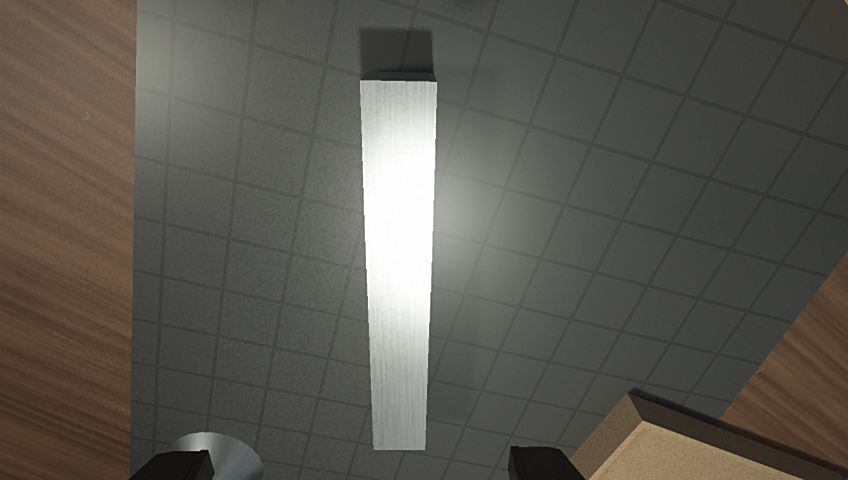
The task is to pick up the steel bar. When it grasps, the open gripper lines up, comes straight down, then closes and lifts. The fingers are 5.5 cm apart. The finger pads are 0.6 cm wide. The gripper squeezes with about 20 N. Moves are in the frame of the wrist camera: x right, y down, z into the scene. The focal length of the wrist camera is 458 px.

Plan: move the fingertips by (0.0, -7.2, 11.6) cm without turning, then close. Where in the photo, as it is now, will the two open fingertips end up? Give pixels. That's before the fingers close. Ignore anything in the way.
(334, 168) and (459, 168)

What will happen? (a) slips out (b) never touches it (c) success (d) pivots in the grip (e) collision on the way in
d

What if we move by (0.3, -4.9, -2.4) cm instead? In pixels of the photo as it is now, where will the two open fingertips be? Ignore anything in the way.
(154, 175) and (565, 175)

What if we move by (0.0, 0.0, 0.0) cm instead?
(211, 461) and (509, 457)
